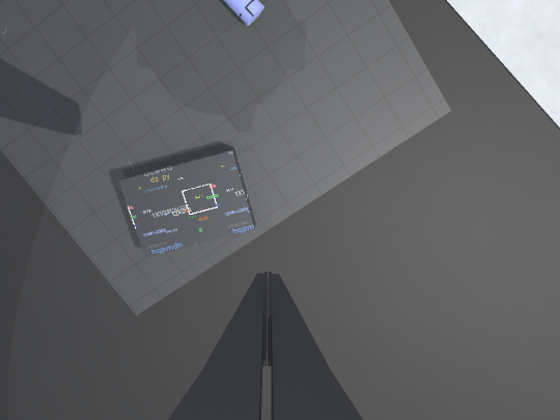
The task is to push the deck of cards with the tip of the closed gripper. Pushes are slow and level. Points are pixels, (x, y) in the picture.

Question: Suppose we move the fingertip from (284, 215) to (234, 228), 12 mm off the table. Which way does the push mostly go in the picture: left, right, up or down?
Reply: left

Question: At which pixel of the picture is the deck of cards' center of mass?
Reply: (189, 203)

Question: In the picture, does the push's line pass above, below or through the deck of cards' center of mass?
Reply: Below it

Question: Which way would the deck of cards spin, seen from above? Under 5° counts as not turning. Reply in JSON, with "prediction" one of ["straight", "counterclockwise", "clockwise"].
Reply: {"prediction": "clockwise"}
